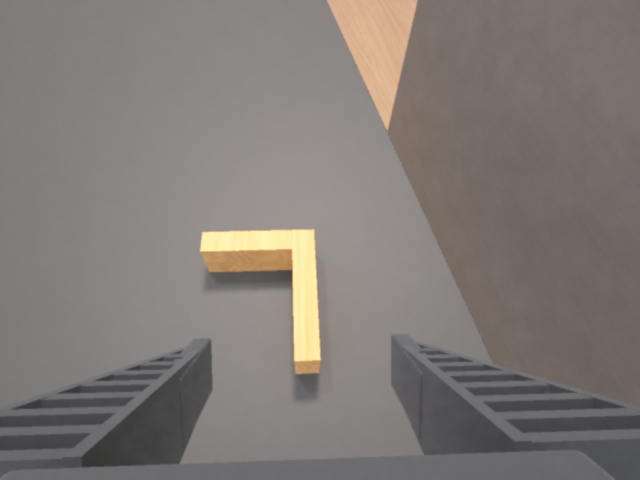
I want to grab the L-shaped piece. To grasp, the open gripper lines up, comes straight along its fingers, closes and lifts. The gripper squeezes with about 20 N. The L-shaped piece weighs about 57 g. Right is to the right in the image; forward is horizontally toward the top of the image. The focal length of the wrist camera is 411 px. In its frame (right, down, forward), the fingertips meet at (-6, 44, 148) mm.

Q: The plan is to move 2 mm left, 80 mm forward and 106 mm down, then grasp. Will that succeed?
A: No

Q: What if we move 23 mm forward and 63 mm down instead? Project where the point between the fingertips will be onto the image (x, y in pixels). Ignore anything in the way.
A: (303, 349)

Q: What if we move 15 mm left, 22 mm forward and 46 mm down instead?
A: (271, 340)
